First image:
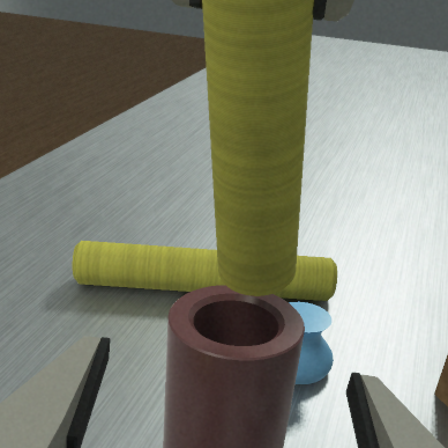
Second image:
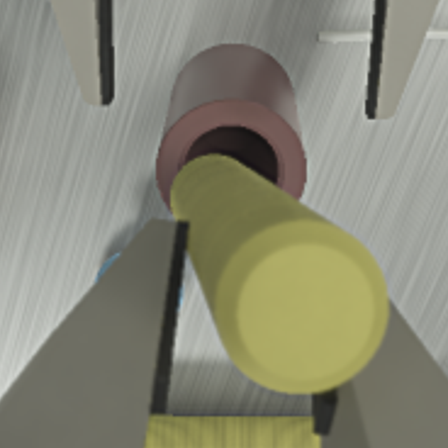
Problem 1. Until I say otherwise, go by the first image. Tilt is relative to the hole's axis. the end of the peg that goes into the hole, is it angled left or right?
right

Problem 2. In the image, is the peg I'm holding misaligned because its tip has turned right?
Yes

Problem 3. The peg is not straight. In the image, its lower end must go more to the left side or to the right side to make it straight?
left

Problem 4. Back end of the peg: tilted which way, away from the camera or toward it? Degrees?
Toward the camera, 16.3°

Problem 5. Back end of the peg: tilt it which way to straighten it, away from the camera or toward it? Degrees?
Away from the camera, 16.3°

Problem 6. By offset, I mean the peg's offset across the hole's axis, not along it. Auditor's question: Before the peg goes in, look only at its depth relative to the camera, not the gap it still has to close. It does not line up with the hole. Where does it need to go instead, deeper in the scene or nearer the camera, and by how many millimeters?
Nearer the camera, 1.3 mm

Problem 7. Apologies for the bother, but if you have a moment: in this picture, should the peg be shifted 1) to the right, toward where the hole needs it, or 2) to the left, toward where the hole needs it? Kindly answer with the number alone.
2

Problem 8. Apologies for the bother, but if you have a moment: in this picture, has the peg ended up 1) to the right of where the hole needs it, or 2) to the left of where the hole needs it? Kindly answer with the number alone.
1
